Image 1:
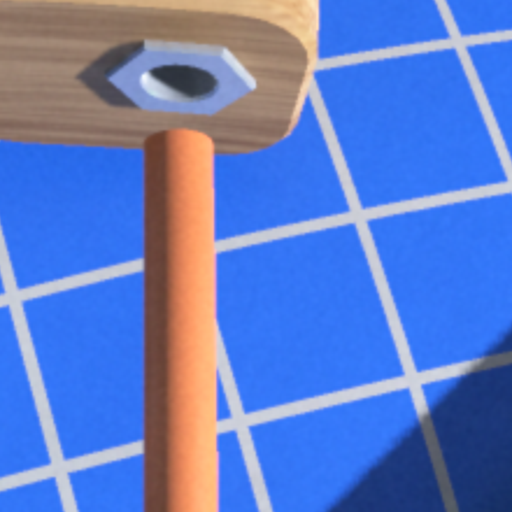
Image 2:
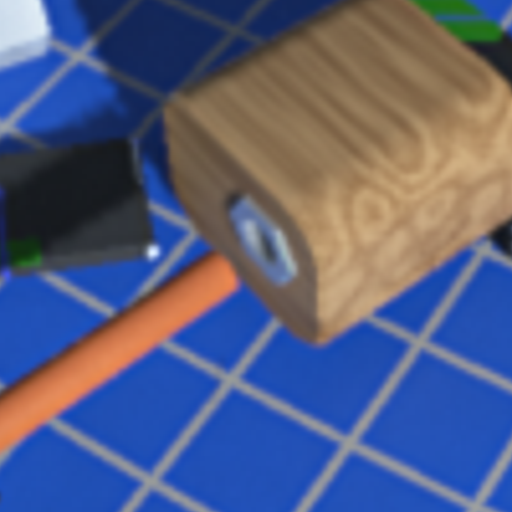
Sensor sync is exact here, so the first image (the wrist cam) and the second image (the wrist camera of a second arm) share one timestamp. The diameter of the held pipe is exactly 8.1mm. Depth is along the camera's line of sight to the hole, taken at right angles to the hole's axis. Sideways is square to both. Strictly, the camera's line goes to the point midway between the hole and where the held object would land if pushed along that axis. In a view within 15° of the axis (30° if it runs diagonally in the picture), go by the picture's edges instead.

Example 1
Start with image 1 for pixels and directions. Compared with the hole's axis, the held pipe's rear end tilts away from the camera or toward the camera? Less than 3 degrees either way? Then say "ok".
ok
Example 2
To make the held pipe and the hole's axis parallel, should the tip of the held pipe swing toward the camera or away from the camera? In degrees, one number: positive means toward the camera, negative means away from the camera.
1
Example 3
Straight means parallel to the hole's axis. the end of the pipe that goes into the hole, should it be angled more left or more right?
right
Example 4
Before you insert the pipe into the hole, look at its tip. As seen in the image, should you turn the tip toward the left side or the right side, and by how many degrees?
The right side, 4 degrees
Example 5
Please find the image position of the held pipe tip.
(177, 144)
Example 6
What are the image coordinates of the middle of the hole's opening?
(180, 83)
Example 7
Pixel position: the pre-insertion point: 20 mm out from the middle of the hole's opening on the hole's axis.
(170, 234)
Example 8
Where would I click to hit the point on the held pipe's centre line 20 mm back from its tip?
(179, 301)
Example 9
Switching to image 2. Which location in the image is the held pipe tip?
(222, 269)
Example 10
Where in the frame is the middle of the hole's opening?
(259, 243)
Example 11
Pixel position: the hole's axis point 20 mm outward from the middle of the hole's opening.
(163, 302)
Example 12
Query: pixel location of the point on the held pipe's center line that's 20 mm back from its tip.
(128, 334)
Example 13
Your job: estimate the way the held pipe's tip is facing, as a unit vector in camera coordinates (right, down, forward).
[0.71, -0.44, 0.55]
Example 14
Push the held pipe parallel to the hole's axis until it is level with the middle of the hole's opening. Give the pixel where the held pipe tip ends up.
(260, 246)
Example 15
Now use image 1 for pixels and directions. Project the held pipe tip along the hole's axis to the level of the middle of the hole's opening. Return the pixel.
(181, 86)
